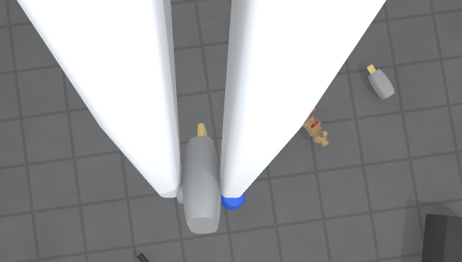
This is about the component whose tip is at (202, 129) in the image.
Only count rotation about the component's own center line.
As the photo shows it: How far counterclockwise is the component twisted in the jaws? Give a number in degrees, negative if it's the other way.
11

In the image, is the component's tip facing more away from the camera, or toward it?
Away
